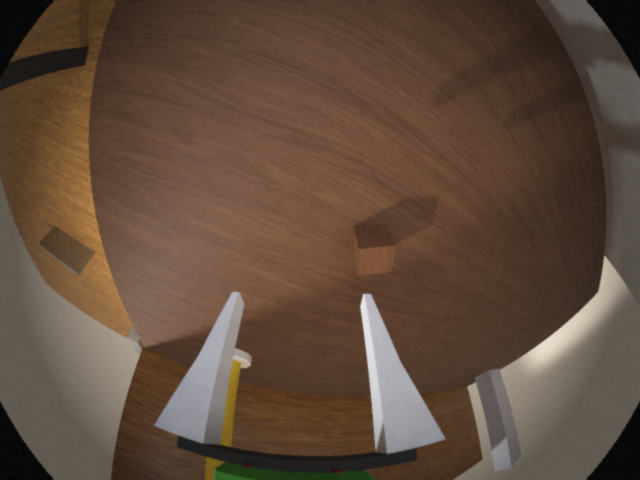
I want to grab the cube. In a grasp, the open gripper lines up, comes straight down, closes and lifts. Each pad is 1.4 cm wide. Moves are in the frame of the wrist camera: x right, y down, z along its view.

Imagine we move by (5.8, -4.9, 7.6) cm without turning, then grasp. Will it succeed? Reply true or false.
false

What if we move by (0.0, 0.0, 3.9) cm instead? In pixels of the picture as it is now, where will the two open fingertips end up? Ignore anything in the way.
(258, 285) and (352, 286)

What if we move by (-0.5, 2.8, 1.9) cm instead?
(246, 327) and (348, 329)

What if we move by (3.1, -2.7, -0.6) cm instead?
(288, 255) and (415, 255)

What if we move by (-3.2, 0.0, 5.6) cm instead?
(229, 280) and (312, 282)
